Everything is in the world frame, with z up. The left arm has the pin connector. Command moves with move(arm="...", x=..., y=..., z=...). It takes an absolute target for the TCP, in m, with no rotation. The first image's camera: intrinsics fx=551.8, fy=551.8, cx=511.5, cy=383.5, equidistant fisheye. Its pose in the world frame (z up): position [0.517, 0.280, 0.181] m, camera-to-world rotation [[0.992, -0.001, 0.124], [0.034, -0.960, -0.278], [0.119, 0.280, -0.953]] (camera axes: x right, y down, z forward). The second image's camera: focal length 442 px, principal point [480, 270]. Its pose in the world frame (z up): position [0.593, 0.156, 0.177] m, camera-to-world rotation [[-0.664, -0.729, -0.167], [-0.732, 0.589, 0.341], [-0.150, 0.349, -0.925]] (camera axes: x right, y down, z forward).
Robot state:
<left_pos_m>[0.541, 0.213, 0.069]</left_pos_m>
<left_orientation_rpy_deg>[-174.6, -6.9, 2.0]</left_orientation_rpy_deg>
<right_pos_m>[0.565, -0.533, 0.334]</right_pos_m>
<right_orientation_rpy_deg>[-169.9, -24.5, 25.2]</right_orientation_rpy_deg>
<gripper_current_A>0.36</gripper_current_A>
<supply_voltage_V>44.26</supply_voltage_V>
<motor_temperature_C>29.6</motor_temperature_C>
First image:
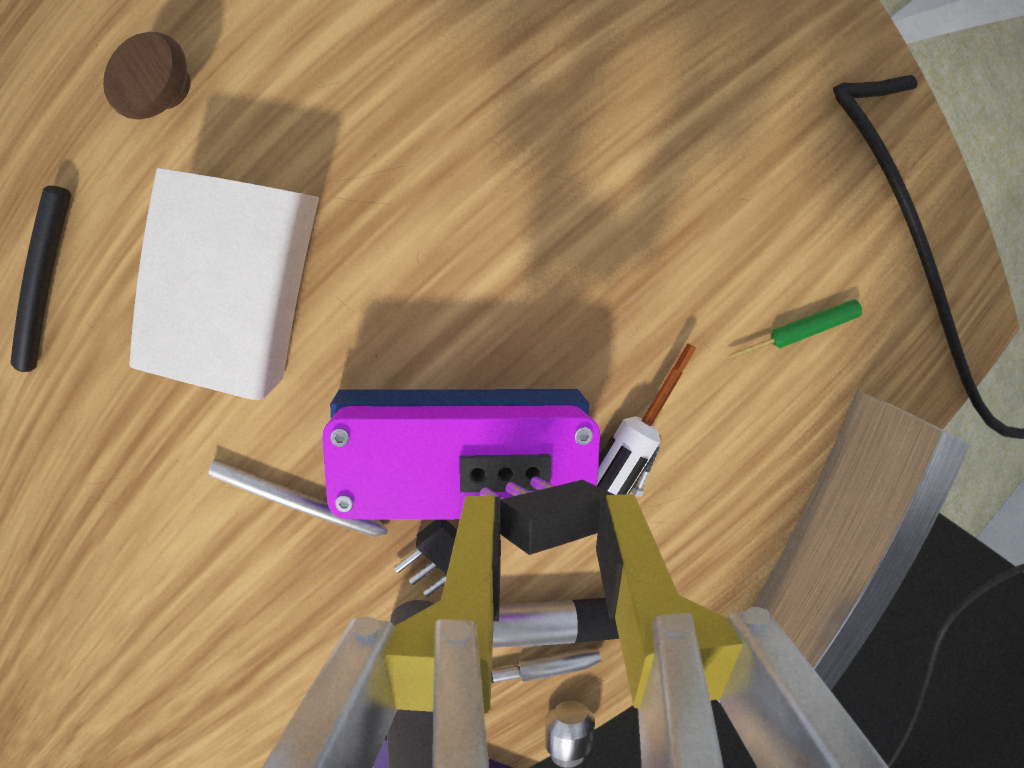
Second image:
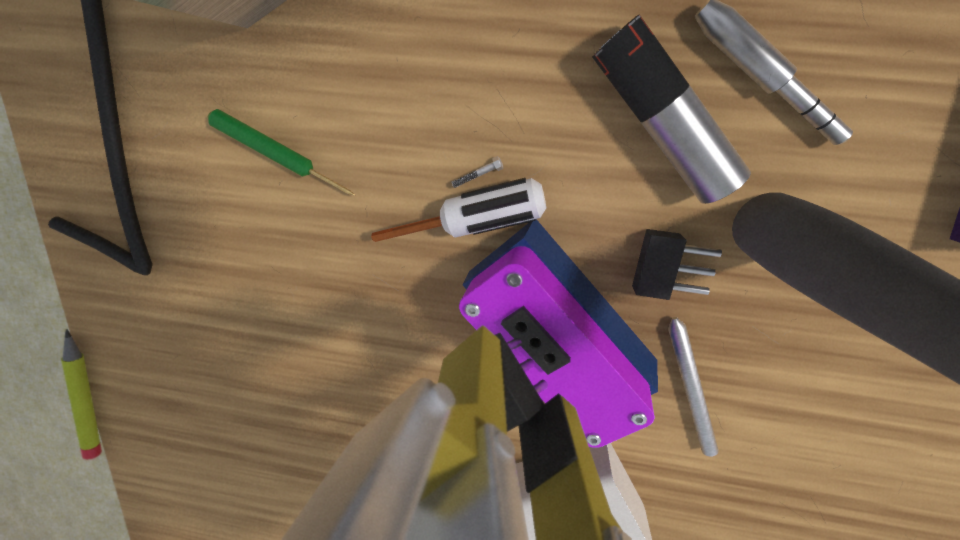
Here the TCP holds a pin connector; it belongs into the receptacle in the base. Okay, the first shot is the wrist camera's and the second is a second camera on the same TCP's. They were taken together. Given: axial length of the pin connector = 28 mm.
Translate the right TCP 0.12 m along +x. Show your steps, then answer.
Now at [0.565, -0.533, 0.334]
Move by [0.120, 0.000, 0.000]
x: 0.565 + 0.120 = 0.685
y: -0.533 + 0.000 = -0.533
z: 0.334 + 0.000 = 0.334
Answer: move(arm="right", x=0.685, y=-0.533, z=0.334)
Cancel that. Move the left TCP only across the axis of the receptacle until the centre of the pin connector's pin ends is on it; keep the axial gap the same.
move(arm="left", x=0.541, y=0.213, z=0.069)
